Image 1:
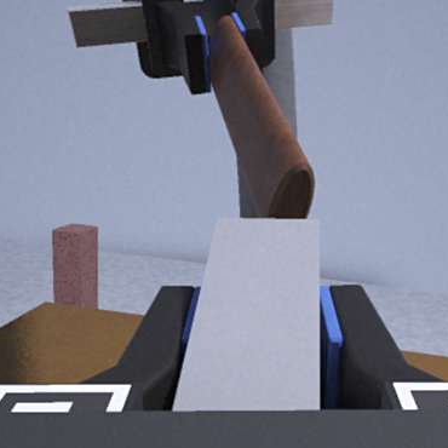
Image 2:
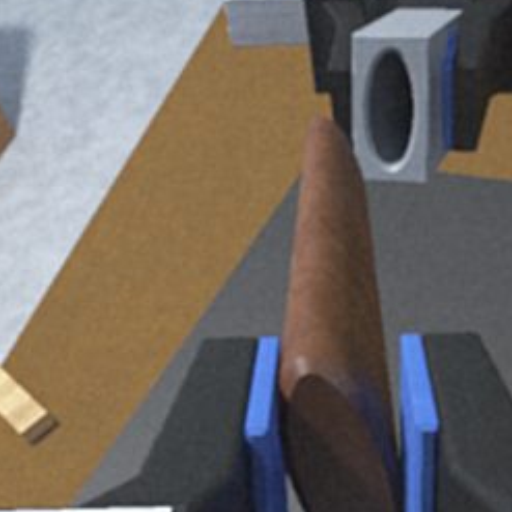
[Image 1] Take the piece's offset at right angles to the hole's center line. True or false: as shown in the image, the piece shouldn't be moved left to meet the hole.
False

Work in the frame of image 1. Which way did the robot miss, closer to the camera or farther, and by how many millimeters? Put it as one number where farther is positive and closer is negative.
+6 mm

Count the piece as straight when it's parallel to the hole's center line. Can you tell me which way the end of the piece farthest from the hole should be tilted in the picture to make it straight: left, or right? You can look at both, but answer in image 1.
Right

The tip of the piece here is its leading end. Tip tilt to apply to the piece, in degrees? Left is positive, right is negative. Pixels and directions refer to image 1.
+16°
